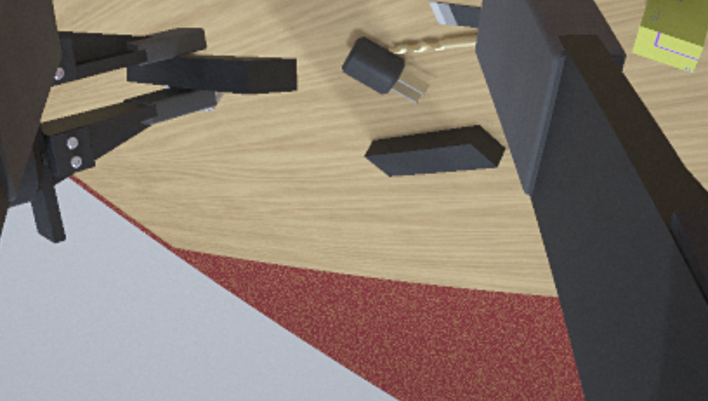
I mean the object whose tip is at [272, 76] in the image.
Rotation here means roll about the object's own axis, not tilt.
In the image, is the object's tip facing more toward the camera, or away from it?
toward
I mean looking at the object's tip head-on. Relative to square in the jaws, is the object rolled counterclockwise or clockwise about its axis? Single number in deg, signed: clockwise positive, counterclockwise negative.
11
